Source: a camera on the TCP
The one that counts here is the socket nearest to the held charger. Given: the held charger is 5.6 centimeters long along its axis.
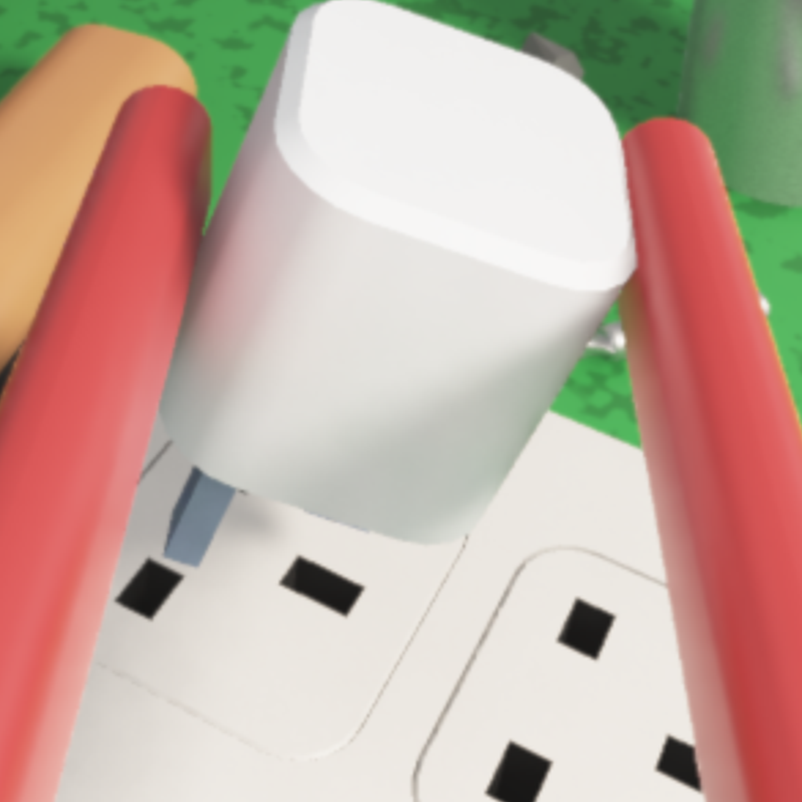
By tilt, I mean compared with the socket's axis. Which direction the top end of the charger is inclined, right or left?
It is inclined to the right.

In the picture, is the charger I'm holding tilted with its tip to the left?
Yes

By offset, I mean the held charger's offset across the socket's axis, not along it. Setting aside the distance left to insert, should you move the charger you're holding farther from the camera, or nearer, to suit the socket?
Farther

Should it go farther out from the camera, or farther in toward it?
Farther out from the camera, 0.9 mm.

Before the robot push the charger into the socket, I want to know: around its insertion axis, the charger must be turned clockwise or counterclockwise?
Clockwise

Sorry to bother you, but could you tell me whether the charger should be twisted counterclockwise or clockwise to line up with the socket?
Clockwise

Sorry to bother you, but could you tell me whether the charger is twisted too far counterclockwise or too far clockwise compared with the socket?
Counterclockwise
